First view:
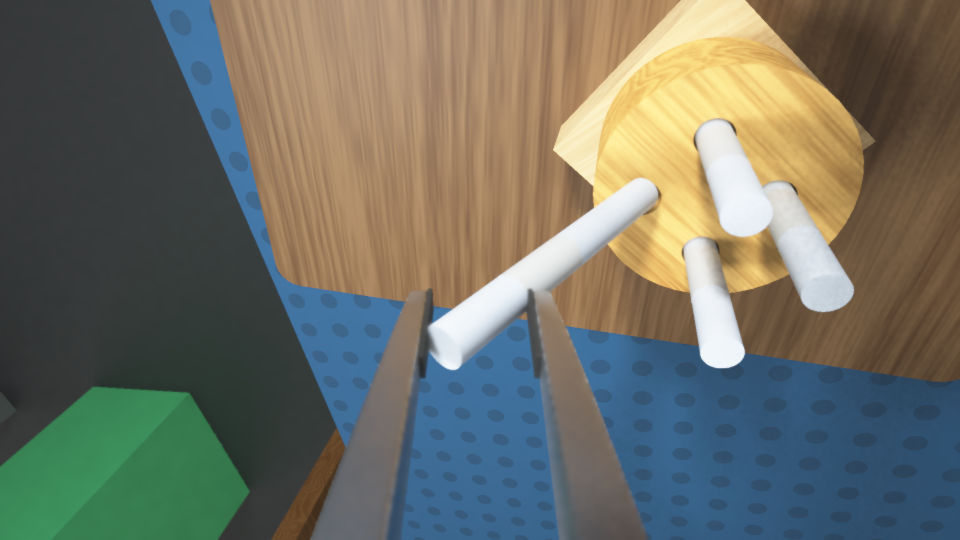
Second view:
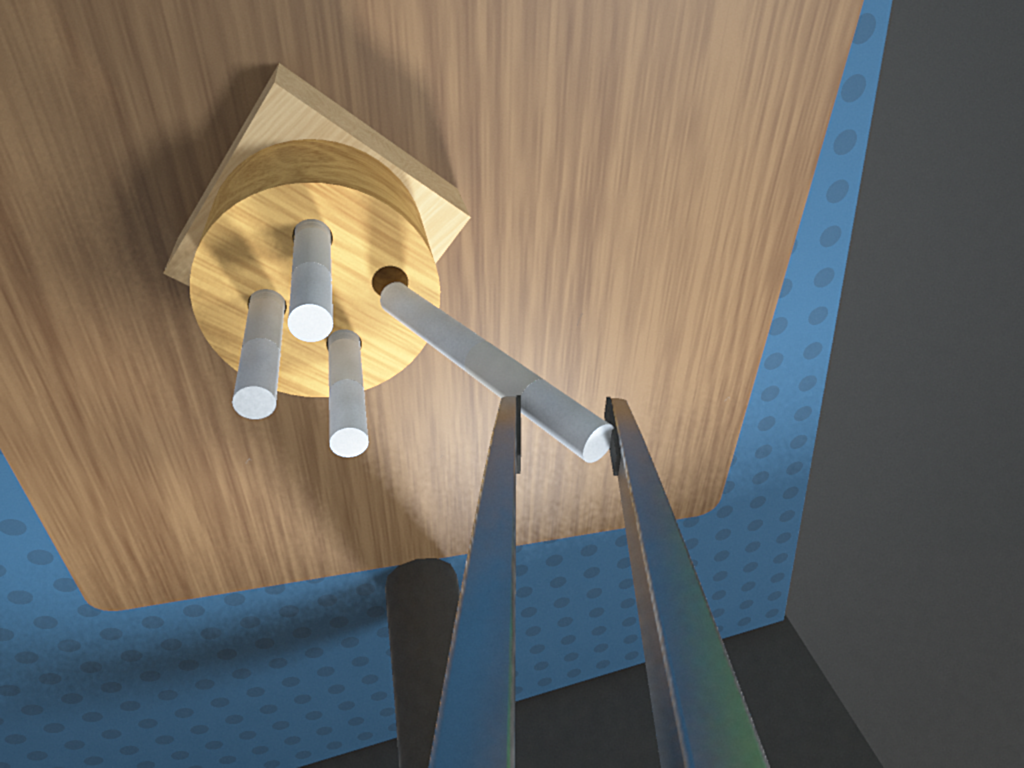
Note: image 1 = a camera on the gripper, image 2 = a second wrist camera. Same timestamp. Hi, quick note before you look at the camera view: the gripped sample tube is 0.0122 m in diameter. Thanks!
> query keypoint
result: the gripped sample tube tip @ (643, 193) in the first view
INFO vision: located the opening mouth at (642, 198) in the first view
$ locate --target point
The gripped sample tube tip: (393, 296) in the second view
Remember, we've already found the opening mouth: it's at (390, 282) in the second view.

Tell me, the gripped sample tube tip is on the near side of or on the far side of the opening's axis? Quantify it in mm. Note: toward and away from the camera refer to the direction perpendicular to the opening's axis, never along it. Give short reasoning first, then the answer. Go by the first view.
The first view: leading end at (643, 193), opening at (642, 198)
The second view: leading end at (393, 296), opening at (390, 282)
Let g be the gap along the axis, d the offset away from the first view's camera, and s the offset to the right in the first view
s ≈ 0.4 mm
In the first view it looks -2.1 mm out along the axis: 0.42 g + 0.91 d = -2.1
In the second view it looks 5.4 mm out along the axis: 0.46 g - 0.88 d + 0.12 s = 5.4
Solving: g = 3.8 mm, d = -4.1 mm
Answer: Near side, 4.1 mm

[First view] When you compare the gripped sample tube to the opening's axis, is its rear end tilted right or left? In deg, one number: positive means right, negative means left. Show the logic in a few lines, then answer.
Leading end at (643, 193)
50 mm back along its center line: (572, 247)
If it were straight, that would be at (646, 263)
The difference has a component of 73.9 px left
At about 3.38 px/mm, that's 73.9 / 3.38 = 21.9 mm
Its rear end leans asin(21.9 / 50) = 26° that way, so its leading end points right
Answer: -26

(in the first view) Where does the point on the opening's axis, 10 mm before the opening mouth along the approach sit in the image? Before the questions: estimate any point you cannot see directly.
(642, 210)

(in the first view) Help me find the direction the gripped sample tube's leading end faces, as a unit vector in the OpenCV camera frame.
[0.64, -0.43, 0.63]

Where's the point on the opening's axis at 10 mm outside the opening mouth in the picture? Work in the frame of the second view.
(392, 294)

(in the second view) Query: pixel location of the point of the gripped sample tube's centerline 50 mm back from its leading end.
(471, 352)

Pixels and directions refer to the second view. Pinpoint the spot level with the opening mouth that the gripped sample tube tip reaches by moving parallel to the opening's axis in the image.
(392, 291)

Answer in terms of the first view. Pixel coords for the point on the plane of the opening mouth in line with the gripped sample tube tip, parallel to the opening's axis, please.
(643, 188)
